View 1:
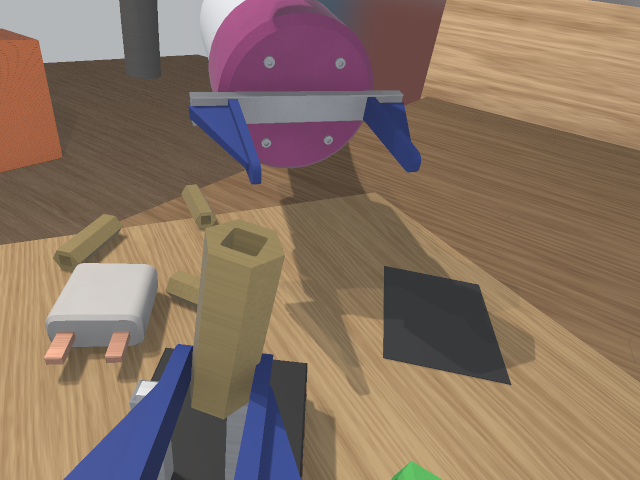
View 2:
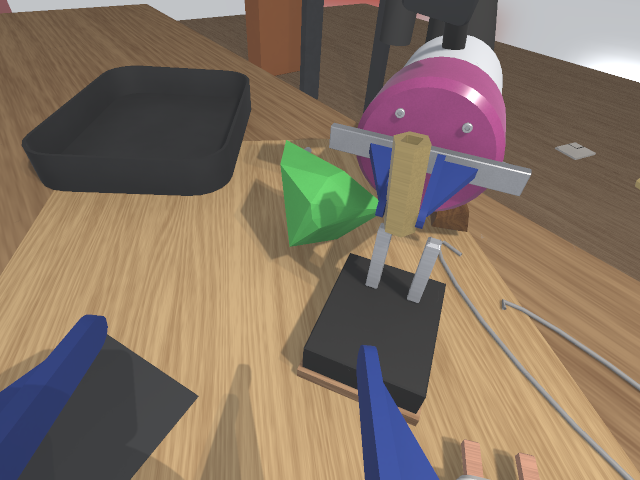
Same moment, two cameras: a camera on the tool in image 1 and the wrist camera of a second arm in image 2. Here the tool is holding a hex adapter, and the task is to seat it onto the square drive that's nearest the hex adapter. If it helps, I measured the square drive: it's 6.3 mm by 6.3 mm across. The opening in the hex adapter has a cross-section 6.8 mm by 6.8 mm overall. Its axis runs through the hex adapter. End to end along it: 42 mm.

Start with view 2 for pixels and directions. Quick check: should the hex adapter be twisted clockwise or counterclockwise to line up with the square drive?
counterclockwise
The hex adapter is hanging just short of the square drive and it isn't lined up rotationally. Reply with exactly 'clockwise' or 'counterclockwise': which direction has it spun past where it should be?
clockwise
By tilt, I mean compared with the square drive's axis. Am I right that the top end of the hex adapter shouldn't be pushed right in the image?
No
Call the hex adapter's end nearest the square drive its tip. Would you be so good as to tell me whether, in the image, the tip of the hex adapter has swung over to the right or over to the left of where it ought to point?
It has swung 5° over to the right.
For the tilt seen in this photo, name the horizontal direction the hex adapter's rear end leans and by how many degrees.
Left, 5°
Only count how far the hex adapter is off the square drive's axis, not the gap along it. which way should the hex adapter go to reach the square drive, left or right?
left
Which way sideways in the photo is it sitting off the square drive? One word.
right
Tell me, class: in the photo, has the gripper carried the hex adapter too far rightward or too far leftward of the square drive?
It has carried it too far rightward.
